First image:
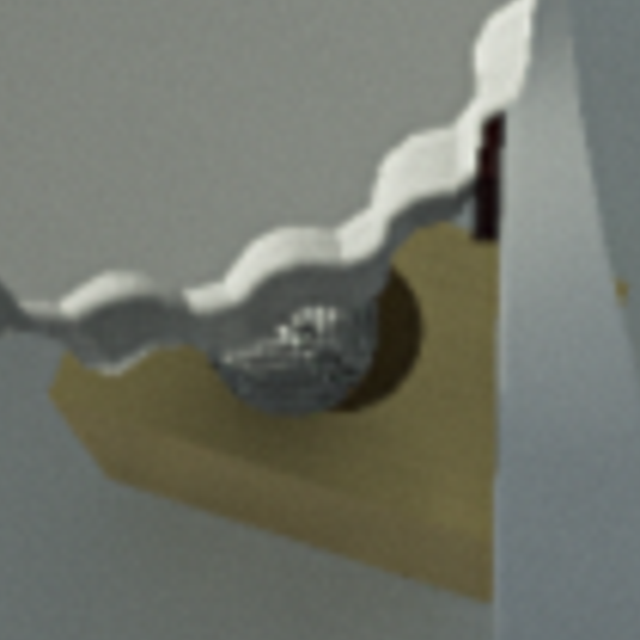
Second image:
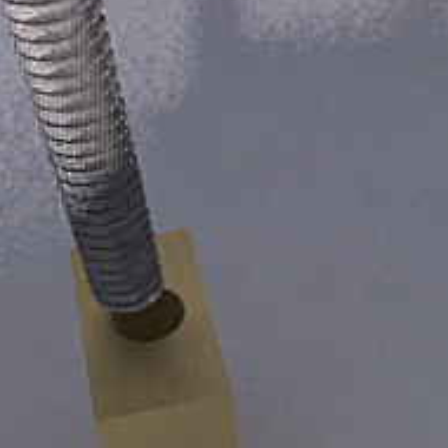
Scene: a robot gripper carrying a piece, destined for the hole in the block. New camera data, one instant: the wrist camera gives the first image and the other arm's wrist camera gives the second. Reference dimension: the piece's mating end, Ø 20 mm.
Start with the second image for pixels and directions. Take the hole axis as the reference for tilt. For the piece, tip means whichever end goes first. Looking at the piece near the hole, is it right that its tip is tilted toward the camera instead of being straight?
Yes
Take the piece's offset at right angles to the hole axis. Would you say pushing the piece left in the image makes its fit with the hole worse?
Yes
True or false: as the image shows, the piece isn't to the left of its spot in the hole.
False
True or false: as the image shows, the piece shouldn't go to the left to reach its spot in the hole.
True
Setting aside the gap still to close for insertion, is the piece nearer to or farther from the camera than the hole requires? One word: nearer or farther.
farther
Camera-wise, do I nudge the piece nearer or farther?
nearer
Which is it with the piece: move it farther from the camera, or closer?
Move it closer to the camera, 4.8 mm.
